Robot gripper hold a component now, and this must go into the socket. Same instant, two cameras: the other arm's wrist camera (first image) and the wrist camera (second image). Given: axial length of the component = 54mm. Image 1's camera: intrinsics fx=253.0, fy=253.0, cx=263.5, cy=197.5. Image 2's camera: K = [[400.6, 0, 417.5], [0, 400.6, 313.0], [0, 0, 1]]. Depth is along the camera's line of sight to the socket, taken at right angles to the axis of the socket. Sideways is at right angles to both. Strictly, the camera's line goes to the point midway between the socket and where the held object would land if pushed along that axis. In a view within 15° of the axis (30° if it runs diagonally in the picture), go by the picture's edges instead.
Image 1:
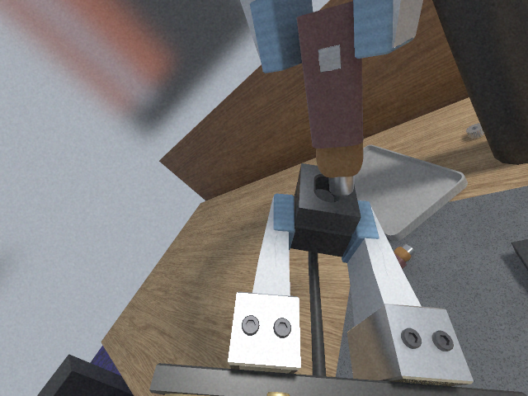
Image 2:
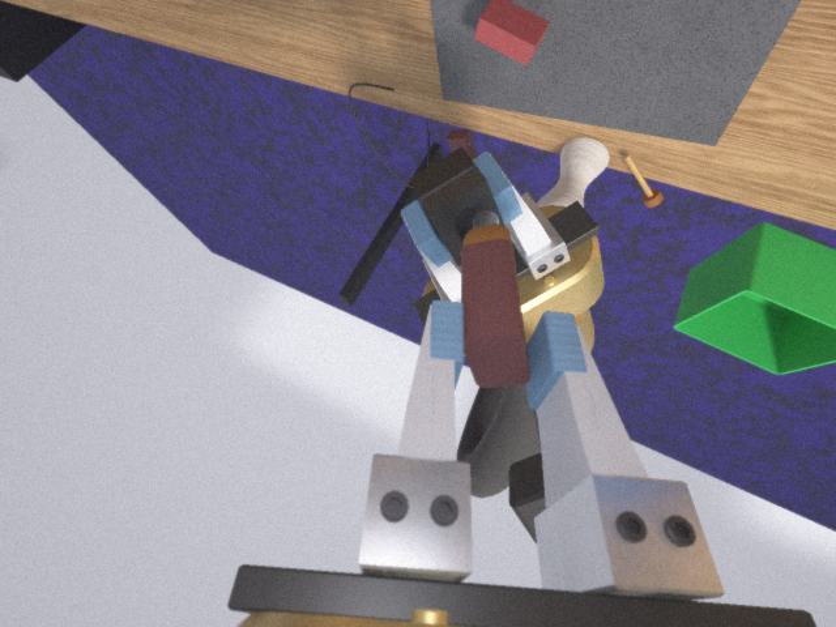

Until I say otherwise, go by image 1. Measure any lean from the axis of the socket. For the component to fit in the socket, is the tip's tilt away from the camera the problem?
No

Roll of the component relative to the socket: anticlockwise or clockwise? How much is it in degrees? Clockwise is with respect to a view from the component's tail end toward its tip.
8.7° clockwise

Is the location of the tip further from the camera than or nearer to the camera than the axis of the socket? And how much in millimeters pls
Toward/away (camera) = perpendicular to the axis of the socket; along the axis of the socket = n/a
0.2 mm nearer

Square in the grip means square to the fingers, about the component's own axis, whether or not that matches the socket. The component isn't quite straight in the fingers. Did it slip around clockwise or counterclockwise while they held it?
It slipped around counterclockwise, 21.7 degrees.
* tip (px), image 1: (342, 185)
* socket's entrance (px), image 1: (327, 187)
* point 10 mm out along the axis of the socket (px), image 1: (334, 165)
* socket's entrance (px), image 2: (471, 227)
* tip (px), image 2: (487, 228)
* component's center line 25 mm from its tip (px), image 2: (491, 281)
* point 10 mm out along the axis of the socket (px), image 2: (482, 245)
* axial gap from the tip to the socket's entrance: 2.9 mm
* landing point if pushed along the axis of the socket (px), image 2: (484, 223)
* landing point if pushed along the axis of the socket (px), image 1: (339, 191)
